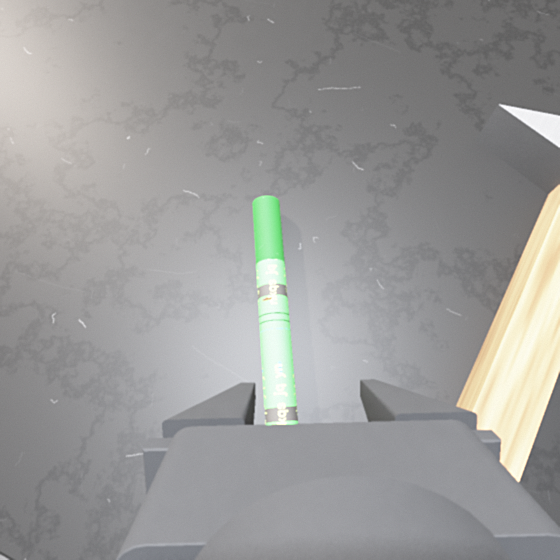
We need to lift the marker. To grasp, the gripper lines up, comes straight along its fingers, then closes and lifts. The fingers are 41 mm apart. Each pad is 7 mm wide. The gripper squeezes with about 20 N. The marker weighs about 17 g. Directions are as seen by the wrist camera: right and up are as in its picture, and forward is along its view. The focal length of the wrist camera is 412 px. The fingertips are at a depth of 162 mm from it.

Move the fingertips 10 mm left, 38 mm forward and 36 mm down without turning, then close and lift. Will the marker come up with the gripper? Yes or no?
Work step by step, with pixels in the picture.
Open fingertips: (239, 442) and (323, 440)
Their height above the table: 8 mm
Way in: clear.
The fingers overlap it by 10 mm from their tips.
Width at the pads: 15 mm
Once gripped, the pads press on it head-on.
Weight: about 17 g
Center of mass: (274, 314)
The pads can hold that.
Answer: Yes

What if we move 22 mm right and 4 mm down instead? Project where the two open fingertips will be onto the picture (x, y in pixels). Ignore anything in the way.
(311, 399) and (415, 396)

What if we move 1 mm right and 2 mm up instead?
(259, 386) and (363, 383)

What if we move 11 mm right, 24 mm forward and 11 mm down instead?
(282, 400) and (372, 397)

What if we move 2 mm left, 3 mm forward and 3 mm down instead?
(250, 396) and (352, 393)

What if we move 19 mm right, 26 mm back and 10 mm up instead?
(309, 381) and (433, 378)

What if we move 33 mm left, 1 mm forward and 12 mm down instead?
(173, 421) and (276, 418)
